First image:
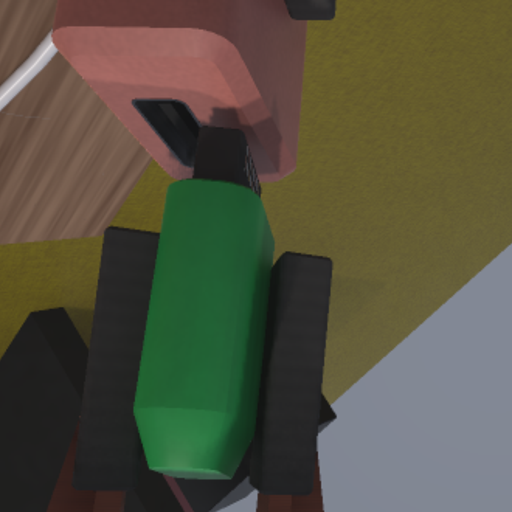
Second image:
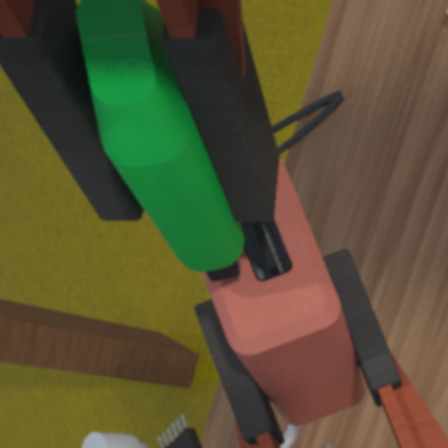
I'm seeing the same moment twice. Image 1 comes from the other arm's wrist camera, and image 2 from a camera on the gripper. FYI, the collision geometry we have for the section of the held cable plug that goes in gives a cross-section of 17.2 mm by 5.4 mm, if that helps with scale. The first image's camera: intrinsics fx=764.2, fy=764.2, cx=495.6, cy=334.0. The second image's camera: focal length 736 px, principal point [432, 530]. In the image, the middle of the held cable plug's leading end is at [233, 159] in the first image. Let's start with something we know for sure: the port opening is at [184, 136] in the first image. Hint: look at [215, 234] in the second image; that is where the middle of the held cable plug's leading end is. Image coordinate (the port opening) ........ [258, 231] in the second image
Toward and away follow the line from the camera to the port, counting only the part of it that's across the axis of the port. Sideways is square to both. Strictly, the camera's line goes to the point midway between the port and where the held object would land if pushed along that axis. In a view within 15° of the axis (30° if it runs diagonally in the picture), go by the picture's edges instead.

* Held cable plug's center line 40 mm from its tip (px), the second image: [122, 58]
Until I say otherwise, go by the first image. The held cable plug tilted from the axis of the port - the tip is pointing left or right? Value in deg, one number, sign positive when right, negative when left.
1.3
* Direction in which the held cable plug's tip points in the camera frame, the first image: [0.02, -0.96, 0.27]
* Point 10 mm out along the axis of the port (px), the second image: [243, 198]
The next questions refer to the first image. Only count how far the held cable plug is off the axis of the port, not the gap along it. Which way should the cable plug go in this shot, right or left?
It should go left.
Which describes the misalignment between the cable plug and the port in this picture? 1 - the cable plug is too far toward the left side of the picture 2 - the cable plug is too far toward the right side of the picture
2
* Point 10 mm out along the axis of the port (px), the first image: [175, 204]
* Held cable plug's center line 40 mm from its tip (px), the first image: [195, 457]
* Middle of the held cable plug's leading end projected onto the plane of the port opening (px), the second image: [221, 244]
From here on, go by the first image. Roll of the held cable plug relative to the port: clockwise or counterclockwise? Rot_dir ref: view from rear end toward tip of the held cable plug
Clockwise
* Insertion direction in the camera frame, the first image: [0.01, -0.97, 0.25]
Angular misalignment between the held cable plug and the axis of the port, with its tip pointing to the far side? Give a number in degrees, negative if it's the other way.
1.1
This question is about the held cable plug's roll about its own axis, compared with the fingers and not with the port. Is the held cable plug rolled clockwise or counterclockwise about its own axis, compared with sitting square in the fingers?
Counterclockwise
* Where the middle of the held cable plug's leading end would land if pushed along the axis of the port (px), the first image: [235, 137]
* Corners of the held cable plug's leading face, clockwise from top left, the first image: [198, 124], [243, 128], [262, 189], [224, 186]
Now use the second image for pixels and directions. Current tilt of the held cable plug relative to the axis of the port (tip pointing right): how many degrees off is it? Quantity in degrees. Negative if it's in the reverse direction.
-0.7
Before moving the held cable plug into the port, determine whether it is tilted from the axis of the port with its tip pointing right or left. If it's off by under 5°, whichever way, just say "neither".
neither
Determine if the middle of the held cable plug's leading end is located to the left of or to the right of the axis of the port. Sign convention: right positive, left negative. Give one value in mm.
-7
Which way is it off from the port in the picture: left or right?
Left
